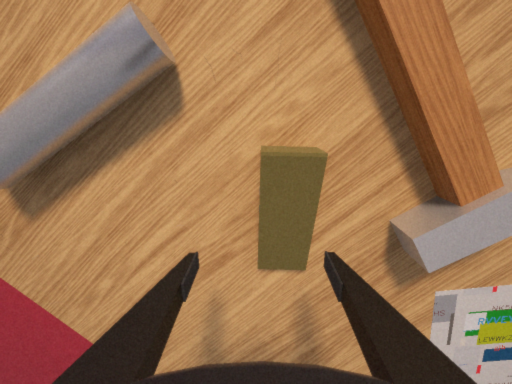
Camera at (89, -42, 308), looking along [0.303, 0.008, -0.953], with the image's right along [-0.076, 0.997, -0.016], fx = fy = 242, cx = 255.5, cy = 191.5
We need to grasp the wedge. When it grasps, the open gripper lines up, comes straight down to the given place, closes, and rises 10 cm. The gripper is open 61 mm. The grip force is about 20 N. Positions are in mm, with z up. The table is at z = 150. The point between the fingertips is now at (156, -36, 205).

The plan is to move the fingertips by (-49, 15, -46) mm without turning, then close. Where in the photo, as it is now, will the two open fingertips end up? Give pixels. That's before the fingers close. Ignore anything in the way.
(241, 148) and (342, 147)

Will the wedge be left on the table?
No

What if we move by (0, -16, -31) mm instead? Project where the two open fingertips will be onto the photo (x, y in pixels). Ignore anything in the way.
(184, 228) and (284, 227)

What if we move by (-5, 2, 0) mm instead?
(202, 250) and (329, 249)

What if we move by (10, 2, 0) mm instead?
(203, 275) and (325, 275)

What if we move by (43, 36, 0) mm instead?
(263, 331) and (376, 332)
